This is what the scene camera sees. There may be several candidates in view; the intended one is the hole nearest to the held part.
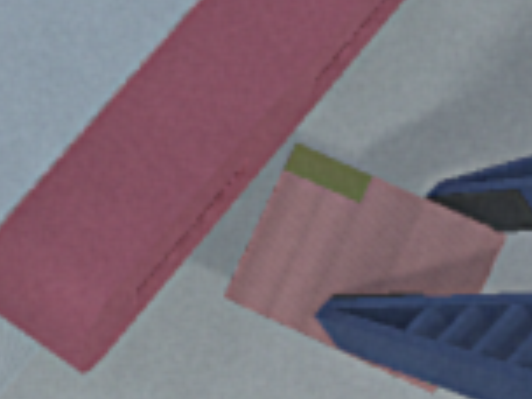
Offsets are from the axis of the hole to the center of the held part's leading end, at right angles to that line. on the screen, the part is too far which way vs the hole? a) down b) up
b

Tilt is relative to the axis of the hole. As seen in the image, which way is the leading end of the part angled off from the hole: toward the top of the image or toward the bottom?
bottom

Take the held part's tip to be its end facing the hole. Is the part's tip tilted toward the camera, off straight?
Yes.

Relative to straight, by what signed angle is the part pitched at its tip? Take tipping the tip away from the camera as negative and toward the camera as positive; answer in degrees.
+3°
